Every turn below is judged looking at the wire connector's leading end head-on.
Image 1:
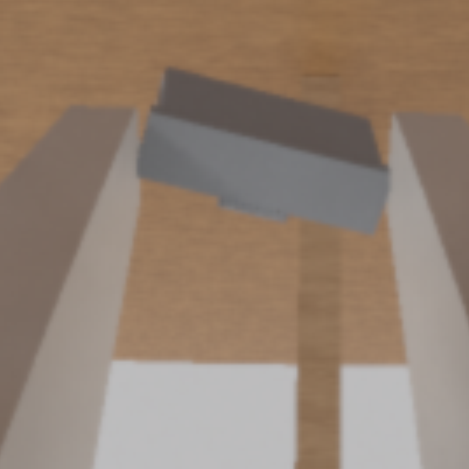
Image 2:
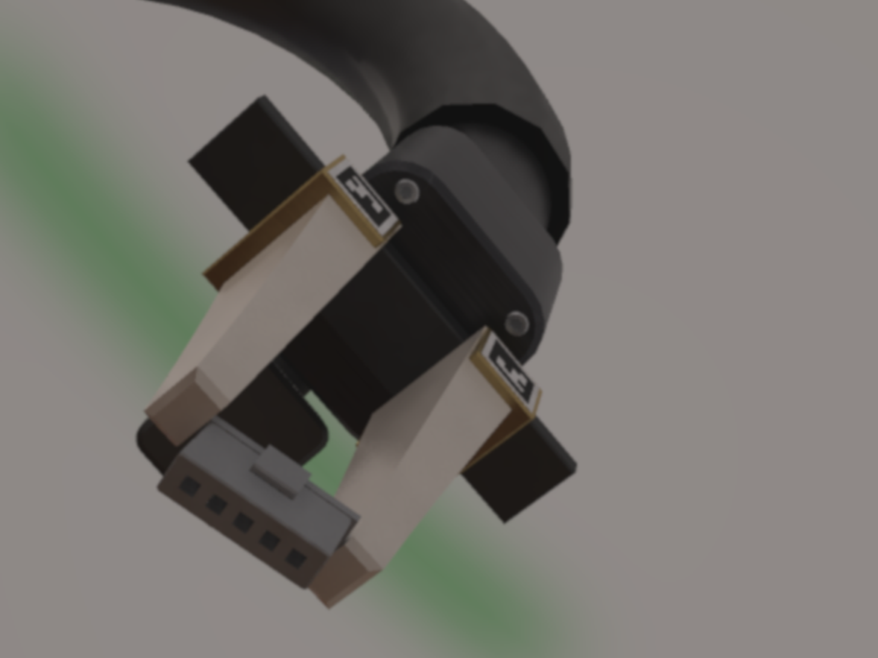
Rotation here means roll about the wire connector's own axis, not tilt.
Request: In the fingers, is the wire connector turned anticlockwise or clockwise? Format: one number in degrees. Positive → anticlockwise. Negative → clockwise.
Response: 14.9
